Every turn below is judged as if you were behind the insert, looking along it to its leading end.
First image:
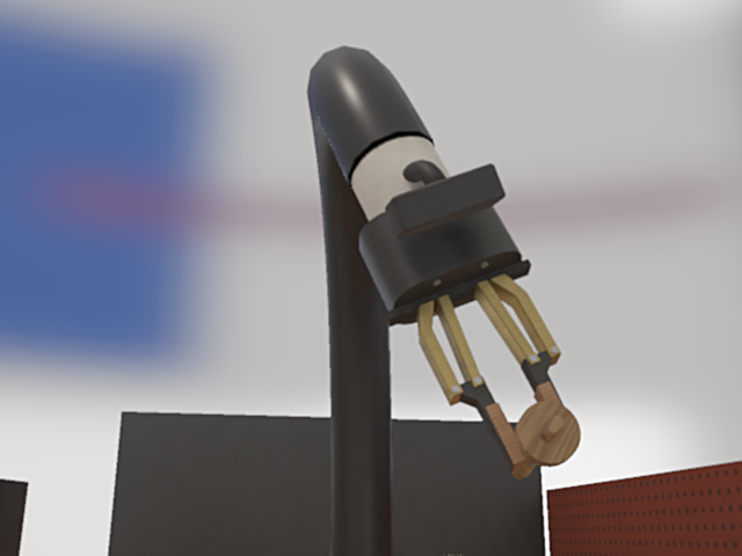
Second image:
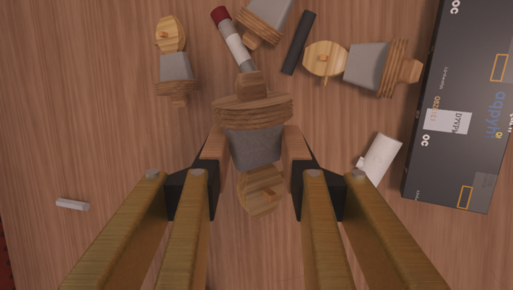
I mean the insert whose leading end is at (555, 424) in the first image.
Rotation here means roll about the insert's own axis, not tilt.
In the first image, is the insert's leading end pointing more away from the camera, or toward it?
Toward
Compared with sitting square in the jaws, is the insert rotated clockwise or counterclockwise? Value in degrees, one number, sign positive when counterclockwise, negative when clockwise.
-31
